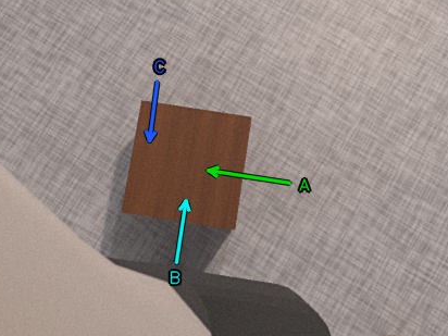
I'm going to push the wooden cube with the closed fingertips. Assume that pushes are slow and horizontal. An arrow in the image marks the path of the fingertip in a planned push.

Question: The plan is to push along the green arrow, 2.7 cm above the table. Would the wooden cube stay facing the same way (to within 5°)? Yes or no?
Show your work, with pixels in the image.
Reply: The push goes from [289, 182] to [208, 170].
In the image, it goes mostly left.
The center of mass is at [190, 168].
The push's line passes through the center of mass.
Pushing left, through the center of mass, slides it with almost no turn.
Answer: Yes
